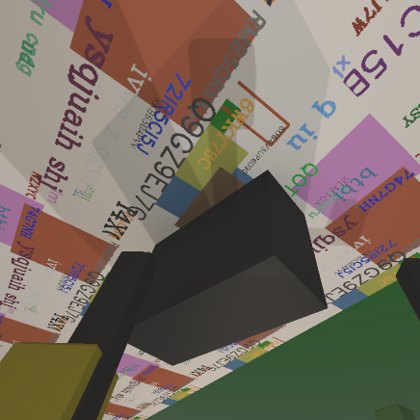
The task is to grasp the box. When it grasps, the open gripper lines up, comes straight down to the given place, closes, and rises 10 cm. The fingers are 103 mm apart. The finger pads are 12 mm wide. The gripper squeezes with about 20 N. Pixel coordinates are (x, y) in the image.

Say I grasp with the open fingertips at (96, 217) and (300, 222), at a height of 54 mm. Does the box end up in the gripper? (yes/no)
no
